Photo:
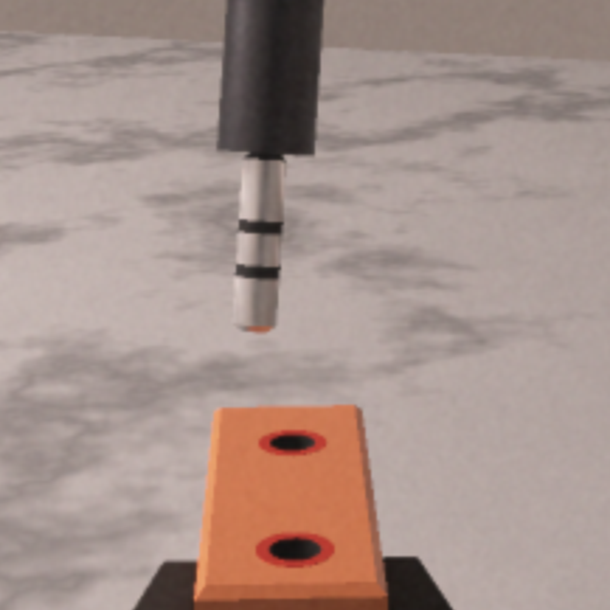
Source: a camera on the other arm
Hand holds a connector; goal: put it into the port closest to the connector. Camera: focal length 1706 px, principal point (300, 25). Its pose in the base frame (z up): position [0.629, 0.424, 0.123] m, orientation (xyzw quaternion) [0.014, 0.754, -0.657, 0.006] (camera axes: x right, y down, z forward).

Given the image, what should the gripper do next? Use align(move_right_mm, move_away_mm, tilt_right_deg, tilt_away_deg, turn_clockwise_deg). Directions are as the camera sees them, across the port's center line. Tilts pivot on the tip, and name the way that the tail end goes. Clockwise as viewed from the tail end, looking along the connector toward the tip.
align(2.9, -5.8, -5, -11, 0)
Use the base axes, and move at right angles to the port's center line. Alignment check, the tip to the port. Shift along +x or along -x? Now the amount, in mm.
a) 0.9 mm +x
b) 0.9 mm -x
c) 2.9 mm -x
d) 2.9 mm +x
c
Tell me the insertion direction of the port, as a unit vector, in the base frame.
[0.01, 0.00, -1.00]
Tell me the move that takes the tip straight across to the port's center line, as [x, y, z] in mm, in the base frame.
[-2.9, 5.7, 0.0]
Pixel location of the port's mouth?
(295, 549)
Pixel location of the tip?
(254, 330)
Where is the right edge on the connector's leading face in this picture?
(269, 331)
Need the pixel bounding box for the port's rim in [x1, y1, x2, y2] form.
[268, 538, 321, 561]
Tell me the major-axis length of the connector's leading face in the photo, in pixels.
31 px
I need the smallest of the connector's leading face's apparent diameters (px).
4 px
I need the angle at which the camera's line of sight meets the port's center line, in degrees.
65°
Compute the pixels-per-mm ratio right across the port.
13.0
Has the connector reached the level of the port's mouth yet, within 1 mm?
no
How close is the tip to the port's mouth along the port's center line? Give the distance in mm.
15.6 mm
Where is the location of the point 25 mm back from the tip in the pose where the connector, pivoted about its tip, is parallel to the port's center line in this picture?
(248, 16)
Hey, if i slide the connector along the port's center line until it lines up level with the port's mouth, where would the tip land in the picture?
(257, 518)
